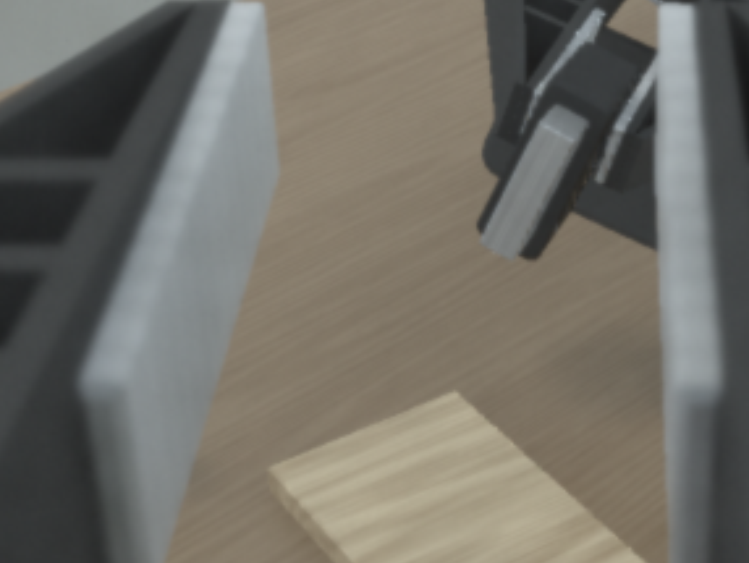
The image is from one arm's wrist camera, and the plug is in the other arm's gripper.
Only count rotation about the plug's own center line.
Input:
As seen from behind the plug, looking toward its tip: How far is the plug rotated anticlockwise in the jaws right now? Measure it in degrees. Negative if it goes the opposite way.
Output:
4
